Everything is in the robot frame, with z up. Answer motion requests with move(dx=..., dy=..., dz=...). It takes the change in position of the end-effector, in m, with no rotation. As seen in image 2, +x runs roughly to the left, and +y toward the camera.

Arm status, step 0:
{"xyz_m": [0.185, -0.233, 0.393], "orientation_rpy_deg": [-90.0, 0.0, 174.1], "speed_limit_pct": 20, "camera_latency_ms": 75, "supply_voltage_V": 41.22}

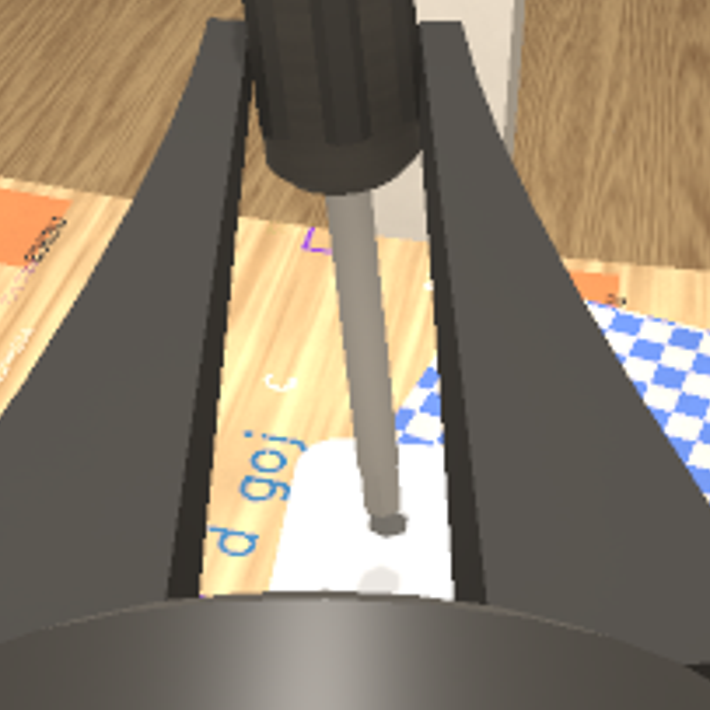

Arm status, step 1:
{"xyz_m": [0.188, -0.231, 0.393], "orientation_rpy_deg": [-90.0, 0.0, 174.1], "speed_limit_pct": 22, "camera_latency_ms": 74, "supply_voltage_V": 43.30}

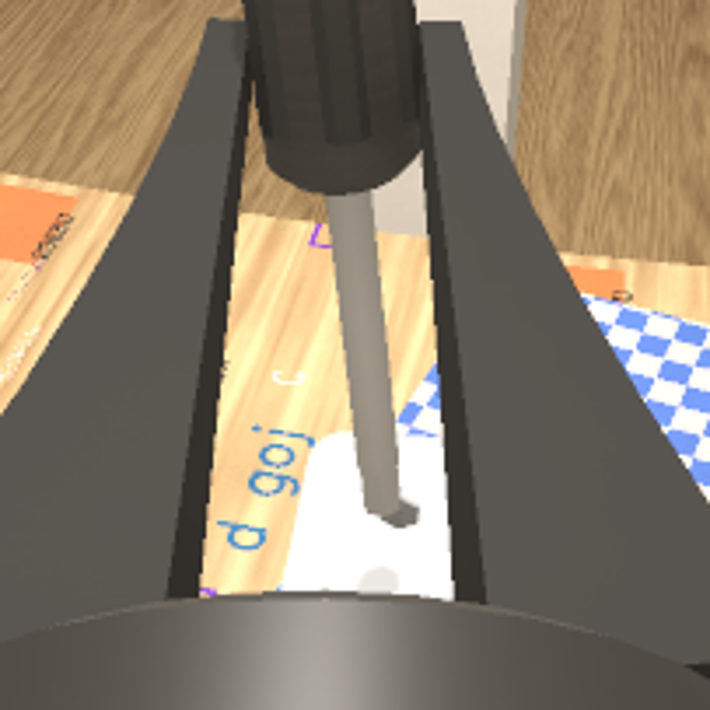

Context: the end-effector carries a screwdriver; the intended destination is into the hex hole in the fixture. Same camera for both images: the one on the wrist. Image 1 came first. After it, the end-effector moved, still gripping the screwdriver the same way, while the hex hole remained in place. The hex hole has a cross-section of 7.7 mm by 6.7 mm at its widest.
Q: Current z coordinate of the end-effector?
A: 0.393
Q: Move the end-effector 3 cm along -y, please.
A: move(dx=0.000, dy=-0.030, dz=0.000)
